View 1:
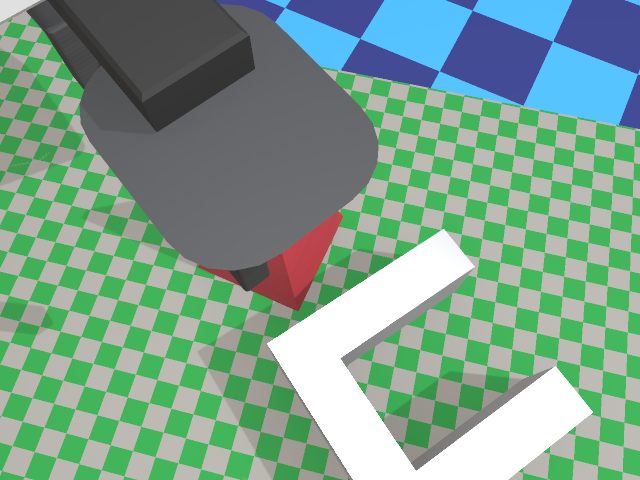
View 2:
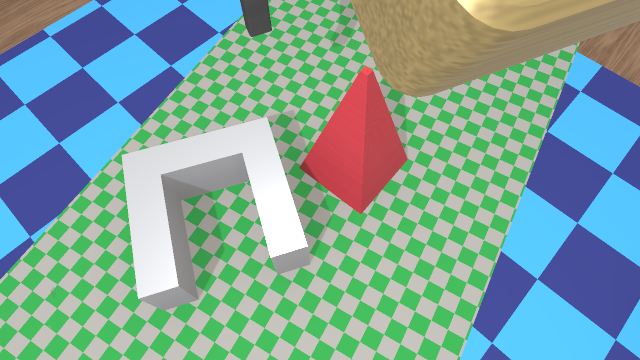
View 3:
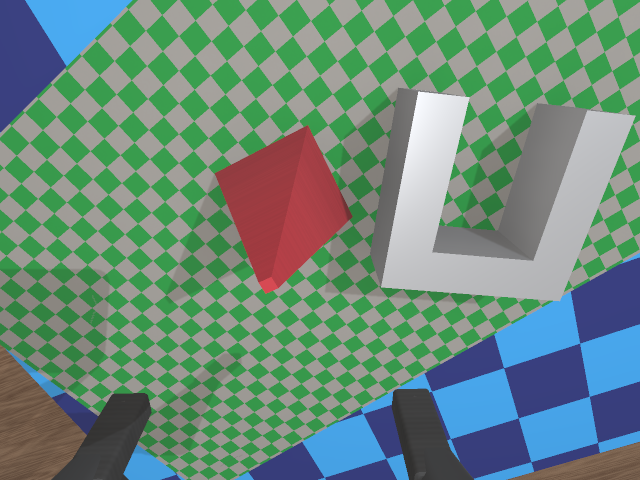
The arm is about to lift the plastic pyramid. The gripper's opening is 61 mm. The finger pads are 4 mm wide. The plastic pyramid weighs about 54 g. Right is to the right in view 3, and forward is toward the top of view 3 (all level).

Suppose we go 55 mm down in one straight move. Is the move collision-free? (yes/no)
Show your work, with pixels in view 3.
Path of the gripper's tip: [272, 400] to [284, 288]
Height above the table: 94 mm to 38 mm
Nothing is in the way.
Answer: yes
